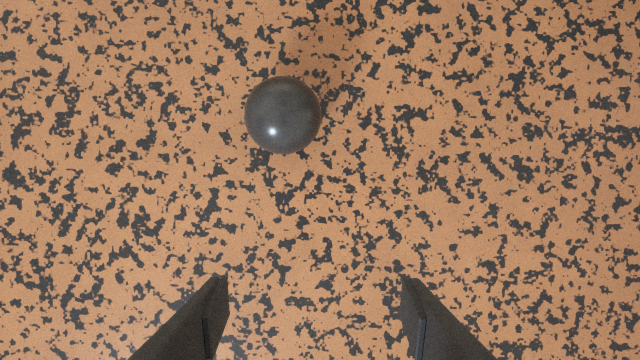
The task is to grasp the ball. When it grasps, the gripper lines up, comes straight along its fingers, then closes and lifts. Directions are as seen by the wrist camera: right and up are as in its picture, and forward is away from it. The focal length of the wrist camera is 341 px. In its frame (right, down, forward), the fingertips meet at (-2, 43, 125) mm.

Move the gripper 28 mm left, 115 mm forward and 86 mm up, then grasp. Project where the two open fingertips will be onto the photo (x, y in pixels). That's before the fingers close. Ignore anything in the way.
(232, 117) and (322, 118)

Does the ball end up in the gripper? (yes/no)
yes
